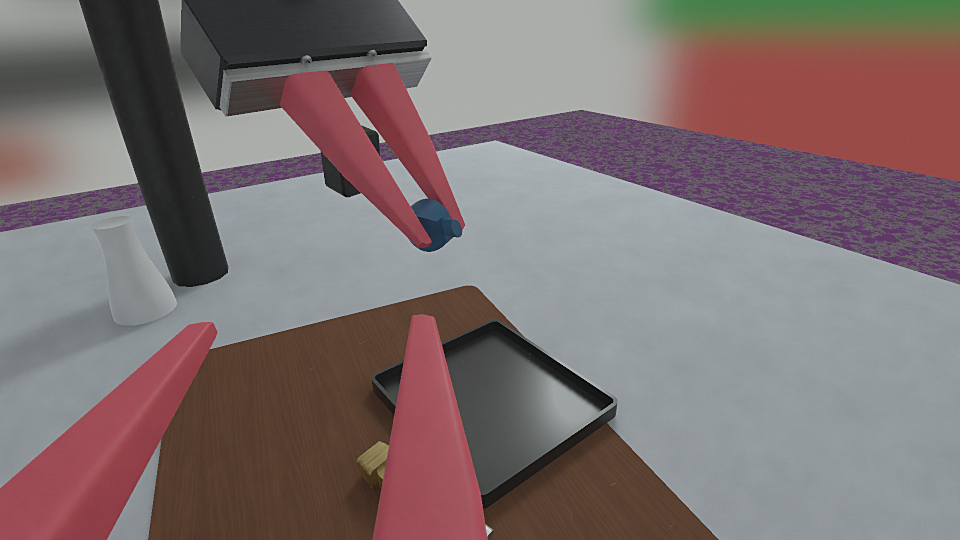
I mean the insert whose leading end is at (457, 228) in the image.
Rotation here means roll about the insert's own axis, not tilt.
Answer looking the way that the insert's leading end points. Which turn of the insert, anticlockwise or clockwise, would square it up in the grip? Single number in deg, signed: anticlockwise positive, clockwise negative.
+16.7
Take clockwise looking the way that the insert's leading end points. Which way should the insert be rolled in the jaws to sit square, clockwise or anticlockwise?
Anticlockwise
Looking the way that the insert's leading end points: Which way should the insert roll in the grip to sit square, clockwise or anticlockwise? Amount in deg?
16.7° anticlockwise
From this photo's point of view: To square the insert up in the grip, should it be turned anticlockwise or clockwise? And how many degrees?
16.7° clockwise
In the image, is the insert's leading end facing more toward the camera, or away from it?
Toward
